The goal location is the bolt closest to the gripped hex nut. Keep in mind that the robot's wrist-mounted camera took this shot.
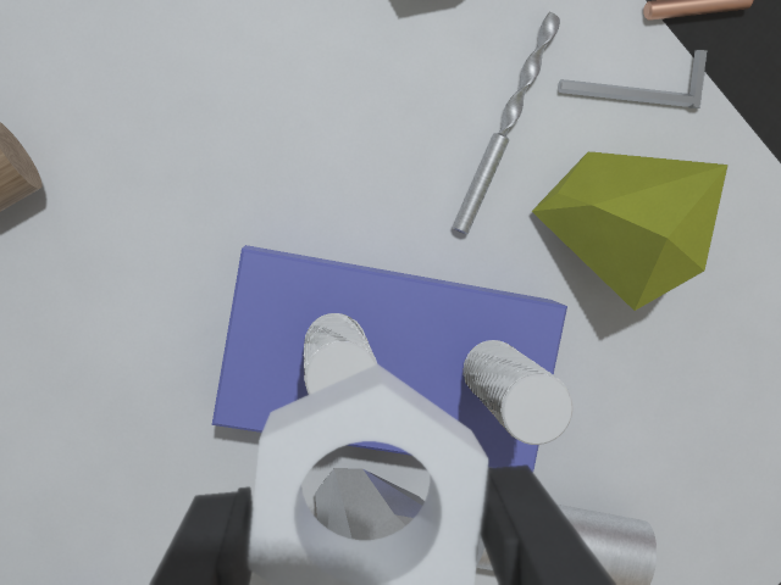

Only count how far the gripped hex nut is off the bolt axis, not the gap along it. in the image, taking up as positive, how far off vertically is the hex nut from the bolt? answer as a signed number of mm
+1.5 mm

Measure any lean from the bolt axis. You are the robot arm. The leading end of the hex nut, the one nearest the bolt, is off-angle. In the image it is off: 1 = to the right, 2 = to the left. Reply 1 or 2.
1

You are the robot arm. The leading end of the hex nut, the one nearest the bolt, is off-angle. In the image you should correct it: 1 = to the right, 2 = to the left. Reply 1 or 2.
2

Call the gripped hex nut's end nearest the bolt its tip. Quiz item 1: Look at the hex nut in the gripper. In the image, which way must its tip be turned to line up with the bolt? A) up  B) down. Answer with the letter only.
A

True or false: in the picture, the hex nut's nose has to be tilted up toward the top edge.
True

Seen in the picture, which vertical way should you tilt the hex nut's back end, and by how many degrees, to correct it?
Down, 2°
